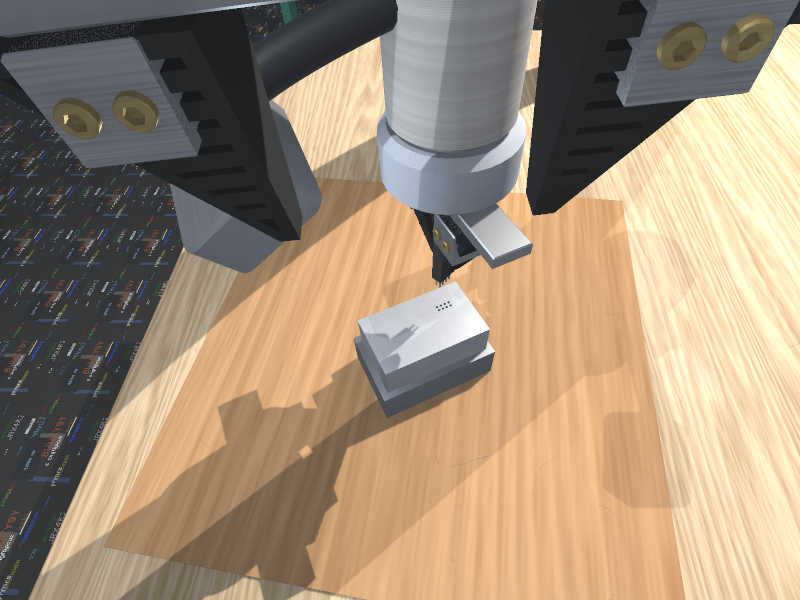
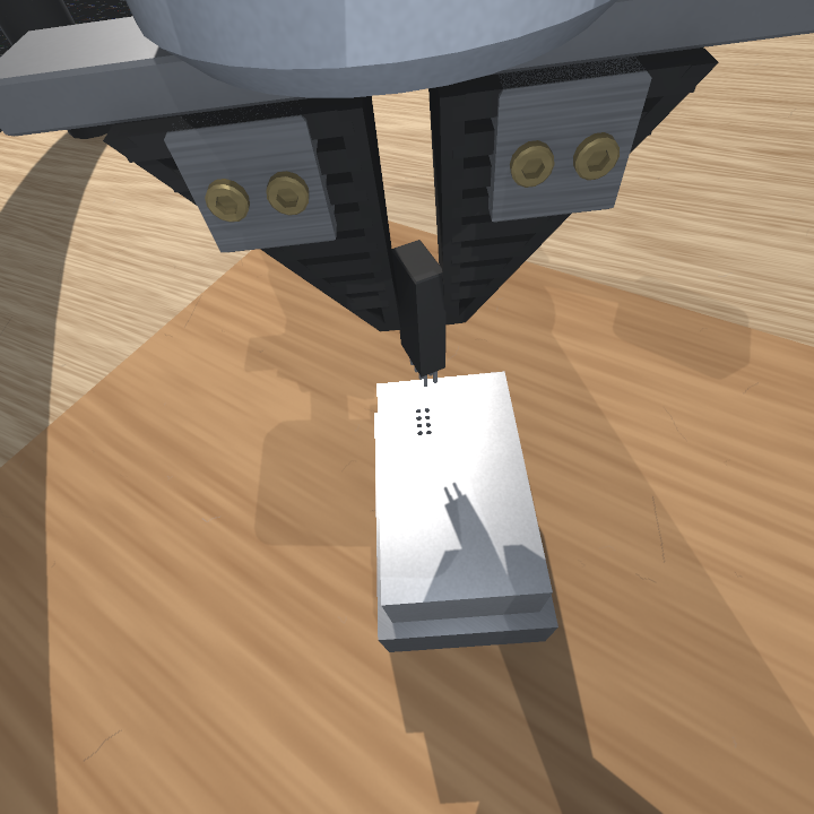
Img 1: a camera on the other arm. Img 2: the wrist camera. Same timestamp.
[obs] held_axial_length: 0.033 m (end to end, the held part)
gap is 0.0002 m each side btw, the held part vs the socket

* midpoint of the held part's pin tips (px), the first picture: (442, 281)
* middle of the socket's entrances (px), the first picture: (443, 306)
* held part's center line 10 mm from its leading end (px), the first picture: (443, 269)
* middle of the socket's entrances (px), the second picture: (423, 421)
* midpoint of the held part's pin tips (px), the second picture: (423, 372)
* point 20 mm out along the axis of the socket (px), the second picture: (418, 379)
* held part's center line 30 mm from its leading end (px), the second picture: (418, 273)
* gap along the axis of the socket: 25.6 mm
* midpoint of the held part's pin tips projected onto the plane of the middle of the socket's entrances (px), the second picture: (429, 428)
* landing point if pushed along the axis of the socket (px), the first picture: (441, 309)

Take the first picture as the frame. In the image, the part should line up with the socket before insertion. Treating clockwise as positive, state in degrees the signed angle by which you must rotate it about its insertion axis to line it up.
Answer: +21°

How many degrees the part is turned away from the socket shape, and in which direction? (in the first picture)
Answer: 21° counterclockwise

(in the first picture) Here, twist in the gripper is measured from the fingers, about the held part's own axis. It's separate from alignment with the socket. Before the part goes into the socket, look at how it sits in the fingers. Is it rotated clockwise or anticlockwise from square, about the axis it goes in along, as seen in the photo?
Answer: It's rotated anticlockwise from square.

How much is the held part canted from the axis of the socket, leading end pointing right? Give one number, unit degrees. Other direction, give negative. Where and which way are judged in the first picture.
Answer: -1

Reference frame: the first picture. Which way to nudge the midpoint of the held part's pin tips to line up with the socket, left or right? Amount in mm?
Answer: right, 1.4 mm

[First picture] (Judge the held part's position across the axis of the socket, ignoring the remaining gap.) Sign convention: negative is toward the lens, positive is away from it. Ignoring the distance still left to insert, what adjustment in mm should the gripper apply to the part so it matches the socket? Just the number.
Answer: 2.6

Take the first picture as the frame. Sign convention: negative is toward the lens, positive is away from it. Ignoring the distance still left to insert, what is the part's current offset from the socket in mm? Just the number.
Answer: -2.6

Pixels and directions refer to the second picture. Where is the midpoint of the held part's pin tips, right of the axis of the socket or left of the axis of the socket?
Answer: right

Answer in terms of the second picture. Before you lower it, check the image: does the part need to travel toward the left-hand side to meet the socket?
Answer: Yes
